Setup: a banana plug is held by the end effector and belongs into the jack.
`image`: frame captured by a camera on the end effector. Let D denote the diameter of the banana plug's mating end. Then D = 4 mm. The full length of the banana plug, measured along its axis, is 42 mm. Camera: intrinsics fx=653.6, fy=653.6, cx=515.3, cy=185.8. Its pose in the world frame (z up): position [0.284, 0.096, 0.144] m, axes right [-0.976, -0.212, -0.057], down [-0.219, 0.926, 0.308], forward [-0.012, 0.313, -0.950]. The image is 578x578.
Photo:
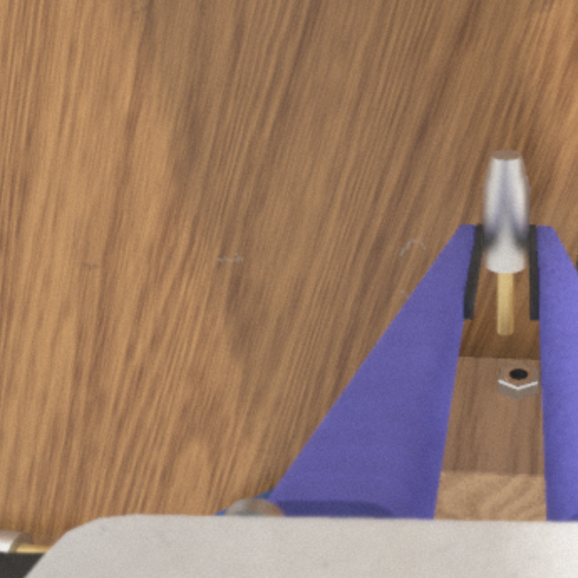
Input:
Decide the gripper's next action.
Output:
Tilt the banana plug's rear end 4.5° away from the viewer, pivoting on its tip. Shift the banana plug 3.1 mm to the right and 1.1 mm away from the viewer. Then guide it straight in.

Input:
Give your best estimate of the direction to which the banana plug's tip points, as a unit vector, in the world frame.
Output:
[-0.20, 0.98, -0.08]

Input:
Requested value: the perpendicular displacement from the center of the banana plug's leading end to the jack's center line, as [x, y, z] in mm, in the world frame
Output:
[-3.0, -0.6, -1.2]

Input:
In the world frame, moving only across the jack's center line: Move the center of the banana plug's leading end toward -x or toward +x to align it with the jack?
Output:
-x

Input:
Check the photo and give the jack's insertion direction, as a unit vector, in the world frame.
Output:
[-0.20, 0.98, 0.00]

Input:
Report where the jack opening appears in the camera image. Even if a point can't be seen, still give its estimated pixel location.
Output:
(518, 374)

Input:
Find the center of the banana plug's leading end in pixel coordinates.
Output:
(505, 332)

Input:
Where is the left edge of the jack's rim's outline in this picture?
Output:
(509, 374)

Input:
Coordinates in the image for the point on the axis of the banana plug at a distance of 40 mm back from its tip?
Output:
(506, 165)

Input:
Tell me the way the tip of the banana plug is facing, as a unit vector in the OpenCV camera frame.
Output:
[-0.01, 0.92, 0.38]

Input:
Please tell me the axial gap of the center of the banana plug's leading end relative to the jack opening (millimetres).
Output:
11.7 mm

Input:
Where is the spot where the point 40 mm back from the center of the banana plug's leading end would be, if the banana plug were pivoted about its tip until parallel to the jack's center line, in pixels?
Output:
(507, 161)

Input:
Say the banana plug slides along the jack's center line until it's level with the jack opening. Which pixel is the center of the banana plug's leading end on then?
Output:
(505, 376)
